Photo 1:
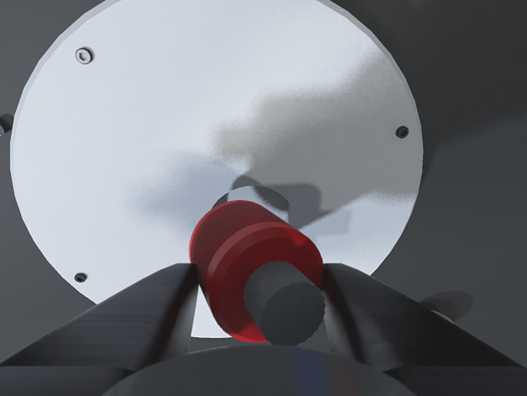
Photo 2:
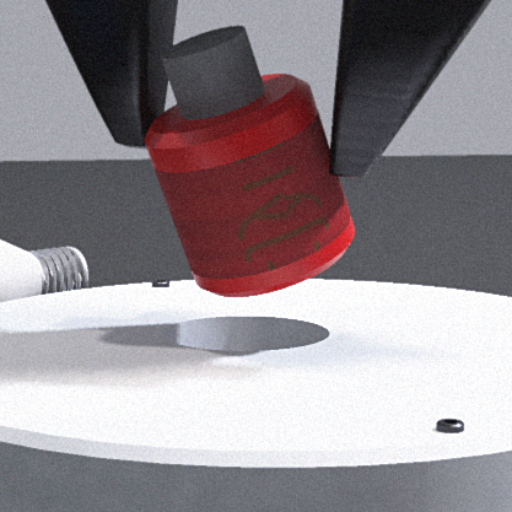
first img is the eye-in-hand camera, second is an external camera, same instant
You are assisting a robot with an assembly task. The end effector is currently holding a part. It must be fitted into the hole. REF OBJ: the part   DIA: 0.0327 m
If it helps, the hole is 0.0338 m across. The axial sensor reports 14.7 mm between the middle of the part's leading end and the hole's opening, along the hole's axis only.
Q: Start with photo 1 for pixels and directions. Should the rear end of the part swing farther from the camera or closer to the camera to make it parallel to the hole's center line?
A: farther
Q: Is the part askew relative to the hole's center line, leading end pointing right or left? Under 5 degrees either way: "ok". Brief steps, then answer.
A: Leading end at (235, 244)
30 mm back along its center line: (268, 284)
If it were straight, that would be at (241, 313)
The difference has a component of 30.5 px right
At about 3.73 px/mm, that's 30.5 / 3.73 = 8.2 mm
Its rear end leans asin(8.2 / 30) = 16° that way, so its leading end points left
=> left
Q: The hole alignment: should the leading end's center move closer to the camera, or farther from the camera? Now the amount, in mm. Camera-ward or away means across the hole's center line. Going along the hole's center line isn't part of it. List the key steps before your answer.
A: Photo 1: leading end at (235, 244), hole at (251, 224)
Photo 2: leading end at (277, 262), hole at (245, 332)
Let g be the gap along the axis, d the offset away from photo 1's camera, and s the offset to the right in photo 1
s ≈ -6.7 mm
In photo 1 it looks 6.0 mm out along the axis: 0.57 g + 0.82 d + 0.04 s = 6.0
In photo 2 it looks 13.6 mm out along the axis: 0.98 g + 0.2 d + 0.03 s = 13.6
Solving: g = 14.6 mm, d = -2.5 mm
=> farther, 2.5 mm
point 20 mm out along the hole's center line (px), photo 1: (256, 258)
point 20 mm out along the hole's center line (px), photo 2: (245, 233)
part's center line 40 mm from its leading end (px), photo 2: (212, 70)
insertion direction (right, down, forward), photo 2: [0.00, 0.98, 0.20]
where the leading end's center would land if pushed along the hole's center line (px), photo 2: (276, 336)
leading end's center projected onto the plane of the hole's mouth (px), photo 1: (233, 220)
